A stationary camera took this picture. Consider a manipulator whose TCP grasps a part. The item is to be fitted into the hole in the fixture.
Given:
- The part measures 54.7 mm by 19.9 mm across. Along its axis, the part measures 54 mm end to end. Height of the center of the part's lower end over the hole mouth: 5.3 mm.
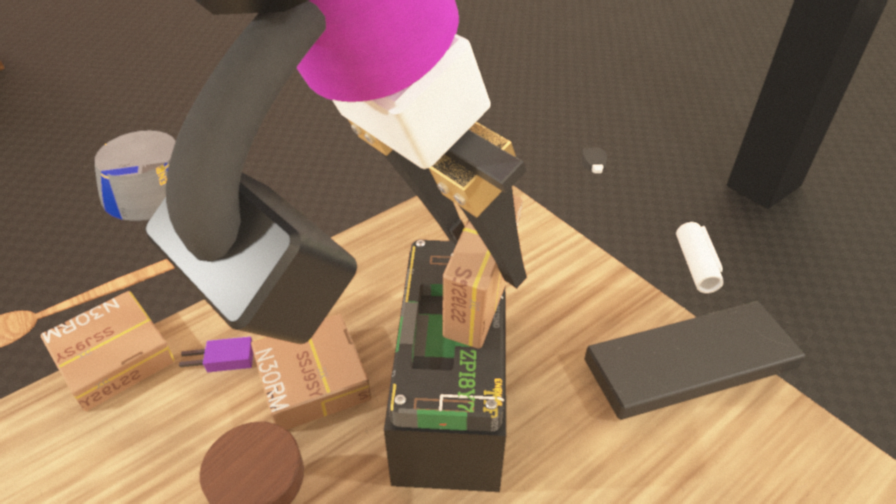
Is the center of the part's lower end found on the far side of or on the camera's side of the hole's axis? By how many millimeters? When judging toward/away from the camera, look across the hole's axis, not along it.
Far side, 12.8 mm

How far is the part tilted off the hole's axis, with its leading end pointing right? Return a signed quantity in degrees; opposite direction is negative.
-1

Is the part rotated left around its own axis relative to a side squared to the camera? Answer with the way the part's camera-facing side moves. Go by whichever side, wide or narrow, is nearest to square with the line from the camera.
Yes

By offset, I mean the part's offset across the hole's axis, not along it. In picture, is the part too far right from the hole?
Yes

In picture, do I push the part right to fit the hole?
No

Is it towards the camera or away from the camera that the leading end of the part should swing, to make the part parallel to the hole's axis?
Towards

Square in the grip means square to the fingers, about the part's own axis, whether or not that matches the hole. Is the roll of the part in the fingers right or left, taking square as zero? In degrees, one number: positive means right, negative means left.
26

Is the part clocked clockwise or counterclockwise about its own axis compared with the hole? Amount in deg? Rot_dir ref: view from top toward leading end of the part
Clockwise, 17°
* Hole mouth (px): (435, 324)
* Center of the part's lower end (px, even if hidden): (479, 298)
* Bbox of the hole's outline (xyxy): [409, 283, 458, 370]
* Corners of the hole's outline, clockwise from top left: (420, 283), (458, 285), (453, 370), (409, 368)
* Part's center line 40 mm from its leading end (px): (483, 252)
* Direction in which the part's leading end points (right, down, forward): [-0.01, 0.59, 0.81]
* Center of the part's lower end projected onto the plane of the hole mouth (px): (479, 305)
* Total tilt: 10°
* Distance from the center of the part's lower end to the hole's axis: 25.3 mm
